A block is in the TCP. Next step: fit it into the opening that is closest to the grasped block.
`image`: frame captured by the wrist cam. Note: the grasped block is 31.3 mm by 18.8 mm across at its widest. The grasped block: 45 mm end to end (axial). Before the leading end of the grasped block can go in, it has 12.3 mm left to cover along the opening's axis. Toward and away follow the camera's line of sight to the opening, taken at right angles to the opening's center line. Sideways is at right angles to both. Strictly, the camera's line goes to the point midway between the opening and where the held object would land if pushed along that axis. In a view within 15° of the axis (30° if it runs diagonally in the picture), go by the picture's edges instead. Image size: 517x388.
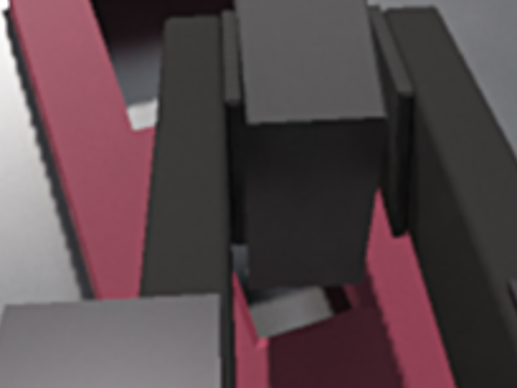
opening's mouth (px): [280, 237]
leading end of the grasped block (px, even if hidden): [297, 207]
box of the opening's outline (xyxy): [200, 149, 365, 335]
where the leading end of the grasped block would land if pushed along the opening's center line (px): [285, 236]

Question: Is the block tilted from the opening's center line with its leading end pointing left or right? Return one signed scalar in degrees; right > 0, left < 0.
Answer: +10

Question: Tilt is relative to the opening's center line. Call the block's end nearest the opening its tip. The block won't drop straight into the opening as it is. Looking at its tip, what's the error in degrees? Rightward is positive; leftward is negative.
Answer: +10°

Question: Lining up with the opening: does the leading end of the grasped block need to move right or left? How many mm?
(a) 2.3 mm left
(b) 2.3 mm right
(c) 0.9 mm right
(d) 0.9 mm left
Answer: d

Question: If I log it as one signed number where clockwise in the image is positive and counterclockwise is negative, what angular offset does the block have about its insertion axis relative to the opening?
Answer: 18°

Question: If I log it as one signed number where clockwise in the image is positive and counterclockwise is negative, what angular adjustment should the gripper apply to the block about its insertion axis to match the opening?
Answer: -18°

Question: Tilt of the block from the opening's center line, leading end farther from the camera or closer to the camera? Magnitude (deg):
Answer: closer, 2 degrees

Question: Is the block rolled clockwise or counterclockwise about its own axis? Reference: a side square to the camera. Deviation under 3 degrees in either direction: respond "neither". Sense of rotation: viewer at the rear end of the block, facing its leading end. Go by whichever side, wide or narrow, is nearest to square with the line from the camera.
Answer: counterclockwise
